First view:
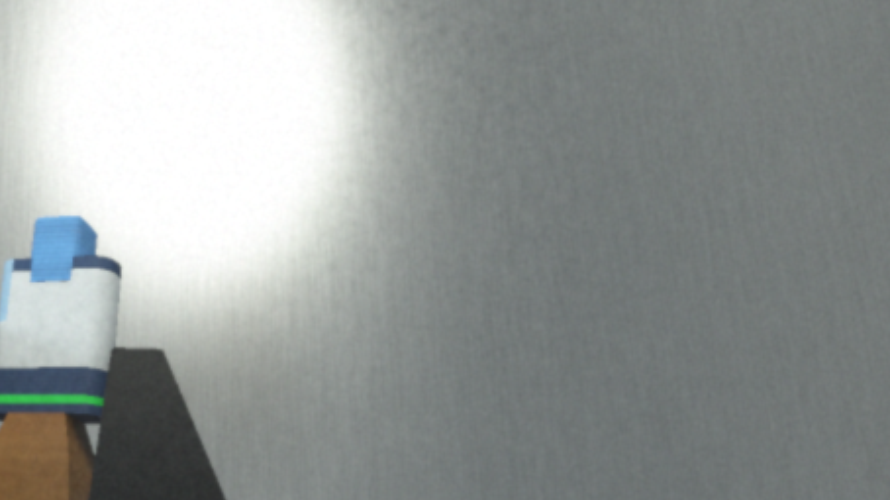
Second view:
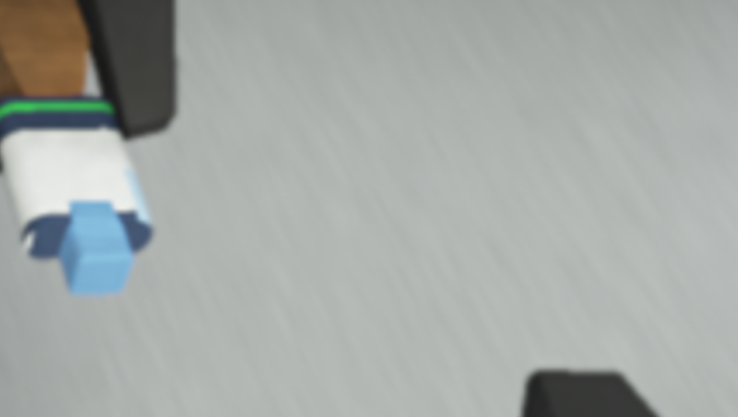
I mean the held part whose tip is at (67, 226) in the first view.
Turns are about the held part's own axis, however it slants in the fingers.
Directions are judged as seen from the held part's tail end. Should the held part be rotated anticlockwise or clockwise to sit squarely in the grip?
Clockwise
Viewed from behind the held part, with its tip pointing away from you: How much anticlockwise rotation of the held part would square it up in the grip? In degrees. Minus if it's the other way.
-17
